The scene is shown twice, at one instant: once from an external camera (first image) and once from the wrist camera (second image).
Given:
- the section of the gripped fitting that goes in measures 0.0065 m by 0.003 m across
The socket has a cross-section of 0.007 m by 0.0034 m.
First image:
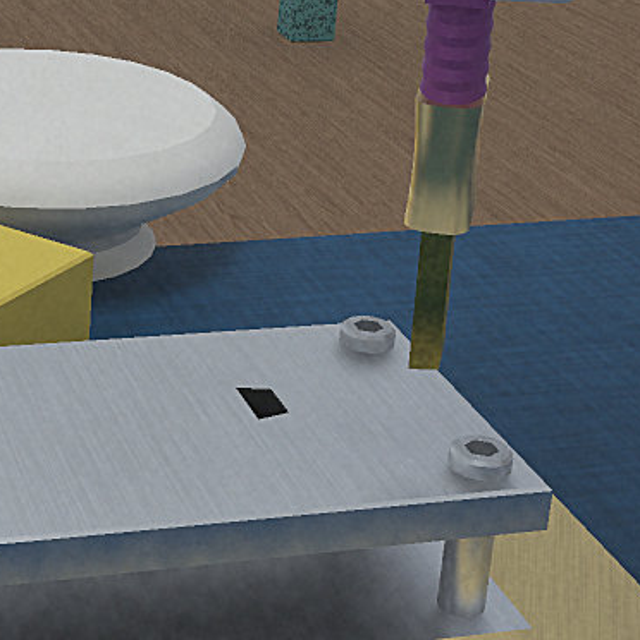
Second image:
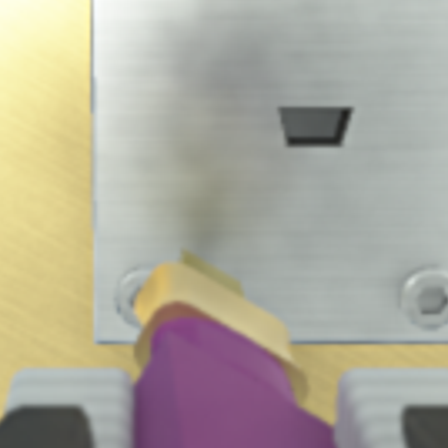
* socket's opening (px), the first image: (263, 401)
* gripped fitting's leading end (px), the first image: (426, 358)
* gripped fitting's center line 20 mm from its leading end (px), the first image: (444, 177)
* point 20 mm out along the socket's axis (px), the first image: (278, 231)
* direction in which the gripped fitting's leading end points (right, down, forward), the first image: [-0.03, 0.95, 0.33]
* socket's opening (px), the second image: (315, 127)
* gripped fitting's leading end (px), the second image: (203, 277)
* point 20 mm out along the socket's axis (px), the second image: (345, 160)
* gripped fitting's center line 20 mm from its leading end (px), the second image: (214, 334)
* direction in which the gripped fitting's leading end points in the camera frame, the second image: [0.00, -0.33, 0.94]
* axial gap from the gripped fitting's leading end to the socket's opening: 9.8 mm
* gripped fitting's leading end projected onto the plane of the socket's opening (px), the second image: (199, 253)
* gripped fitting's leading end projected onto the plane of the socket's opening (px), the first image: (416, 442)
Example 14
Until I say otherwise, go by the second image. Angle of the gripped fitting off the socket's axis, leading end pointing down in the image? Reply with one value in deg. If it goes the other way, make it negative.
+1
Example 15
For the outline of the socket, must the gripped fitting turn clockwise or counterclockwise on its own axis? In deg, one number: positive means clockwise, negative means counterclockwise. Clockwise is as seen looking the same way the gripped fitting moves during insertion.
-31
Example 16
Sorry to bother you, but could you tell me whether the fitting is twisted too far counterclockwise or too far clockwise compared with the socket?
Clockwise
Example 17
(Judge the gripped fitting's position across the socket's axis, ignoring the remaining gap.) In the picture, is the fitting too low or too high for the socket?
It's too low in the picture.
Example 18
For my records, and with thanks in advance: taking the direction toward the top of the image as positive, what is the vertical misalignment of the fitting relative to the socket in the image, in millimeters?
-12.9 mm
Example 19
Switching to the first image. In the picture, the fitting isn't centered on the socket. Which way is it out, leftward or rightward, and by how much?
Rightward, 16.5 mm
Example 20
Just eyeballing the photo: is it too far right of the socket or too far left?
It's too far right.
